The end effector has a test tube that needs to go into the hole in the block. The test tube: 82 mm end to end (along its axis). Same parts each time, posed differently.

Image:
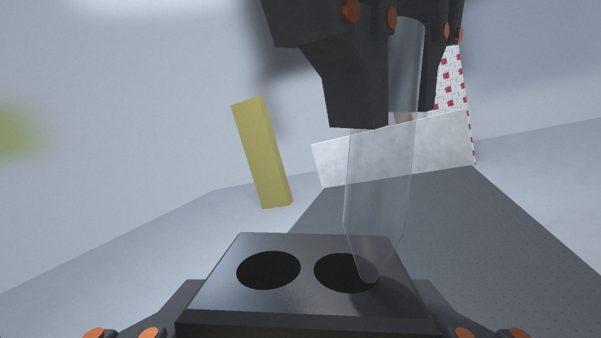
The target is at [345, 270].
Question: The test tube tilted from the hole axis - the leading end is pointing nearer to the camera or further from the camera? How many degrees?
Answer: 9.0 deg nearer
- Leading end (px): [368, 279]
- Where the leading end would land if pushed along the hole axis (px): [367, 280]
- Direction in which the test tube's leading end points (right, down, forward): [-0.08, 1.00, 0.05]

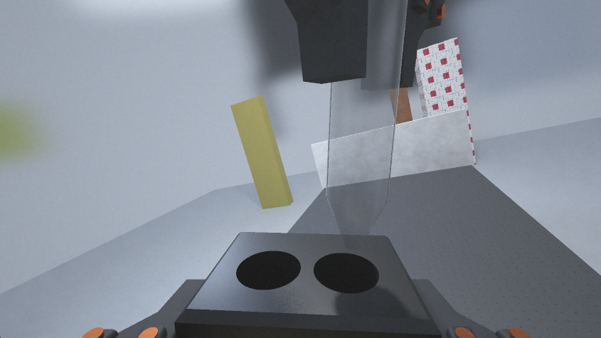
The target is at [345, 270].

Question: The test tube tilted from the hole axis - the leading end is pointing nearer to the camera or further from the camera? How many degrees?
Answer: 0.5 deg further
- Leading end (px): [352, 246]
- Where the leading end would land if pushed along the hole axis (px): [351, 272]
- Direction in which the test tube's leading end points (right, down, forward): [-0.03, 0.98, 0.21]

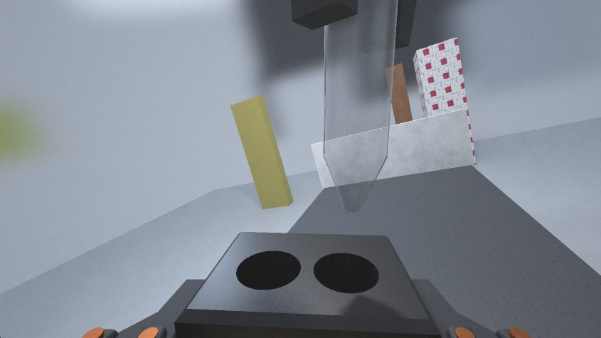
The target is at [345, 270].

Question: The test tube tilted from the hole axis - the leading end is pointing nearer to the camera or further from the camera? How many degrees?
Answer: 0.0 deg
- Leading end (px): [352, 209]
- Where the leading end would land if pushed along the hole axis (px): [349, 272]
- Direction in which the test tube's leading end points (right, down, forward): [0.00, 0.98, 0.20]

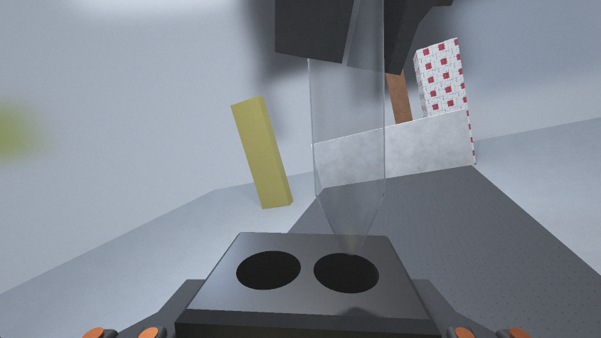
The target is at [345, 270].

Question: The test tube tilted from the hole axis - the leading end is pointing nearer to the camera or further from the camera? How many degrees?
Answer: 2.8 deg nearer
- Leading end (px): [351, 251]
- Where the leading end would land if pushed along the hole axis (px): [349, 293]
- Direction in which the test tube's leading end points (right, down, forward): [0.05, 0.99, 0.14]

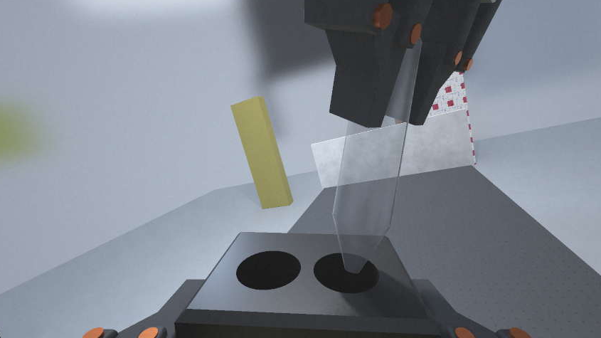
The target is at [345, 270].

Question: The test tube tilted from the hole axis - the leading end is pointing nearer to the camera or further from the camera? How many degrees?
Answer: 13.0 deg nearer
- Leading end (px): [352, 270]
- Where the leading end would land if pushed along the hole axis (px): [351, 273]
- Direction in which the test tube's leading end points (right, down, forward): [-0.17, 0.99, 0.00]

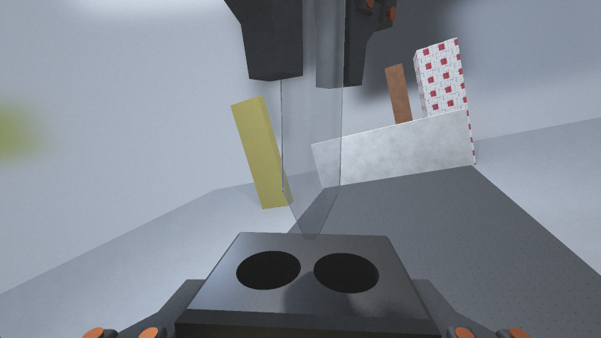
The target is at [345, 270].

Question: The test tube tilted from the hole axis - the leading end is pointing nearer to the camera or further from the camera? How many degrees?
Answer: 0.0 deg
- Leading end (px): [310, 236]
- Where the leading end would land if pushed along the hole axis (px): [310, 264]
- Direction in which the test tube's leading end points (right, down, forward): [0.00, 0.98, 0.20]

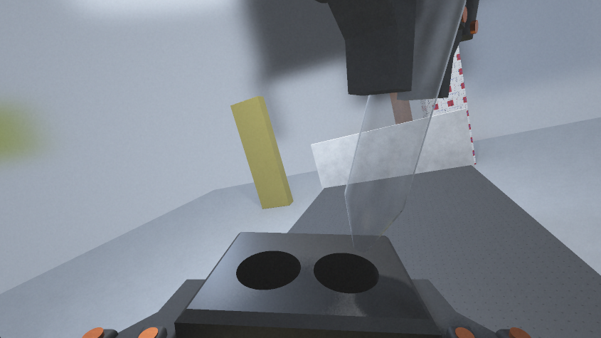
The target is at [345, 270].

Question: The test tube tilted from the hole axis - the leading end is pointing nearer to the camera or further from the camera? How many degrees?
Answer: 2.6 deg nearer
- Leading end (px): [360, 248]
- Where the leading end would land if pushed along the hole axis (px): [359, 268]
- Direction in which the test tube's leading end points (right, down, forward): [-0.20, 0.96, 0.19]

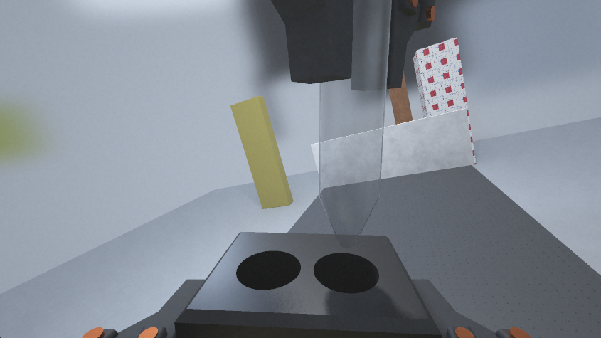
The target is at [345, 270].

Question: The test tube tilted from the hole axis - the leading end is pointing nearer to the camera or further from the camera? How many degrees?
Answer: 0.0 deg
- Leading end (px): [346, 244]
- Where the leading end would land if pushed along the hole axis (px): [345, 270]
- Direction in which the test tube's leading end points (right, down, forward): [0.00, 0.98, 0.20]
